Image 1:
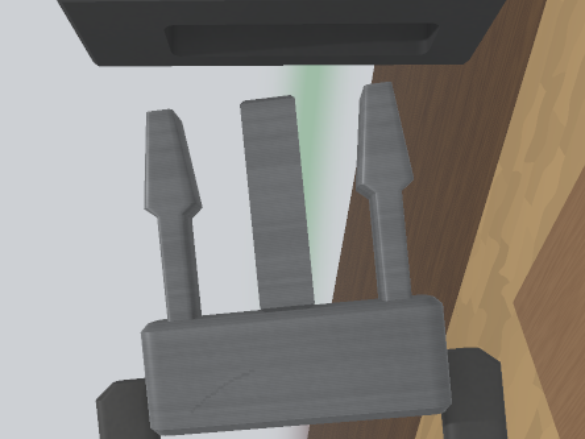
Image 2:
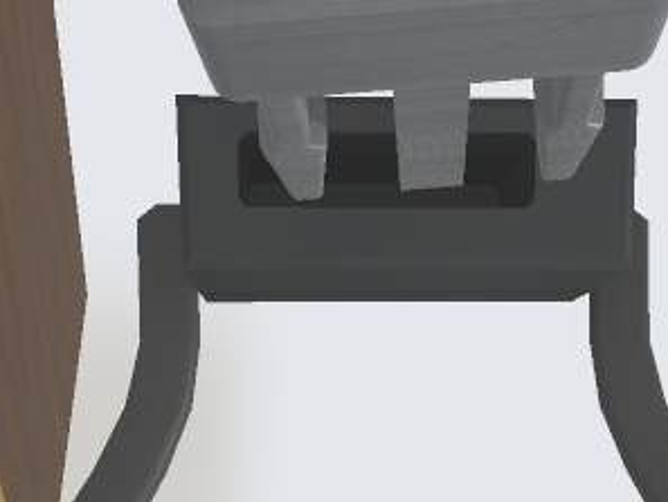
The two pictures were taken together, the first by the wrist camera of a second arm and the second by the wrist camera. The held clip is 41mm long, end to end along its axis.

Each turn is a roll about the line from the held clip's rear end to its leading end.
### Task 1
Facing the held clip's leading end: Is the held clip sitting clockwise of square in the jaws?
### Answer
Yes
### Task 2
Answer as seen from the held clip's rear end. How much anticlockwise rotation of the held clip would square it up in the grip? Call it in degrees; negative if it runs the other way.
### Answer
-3
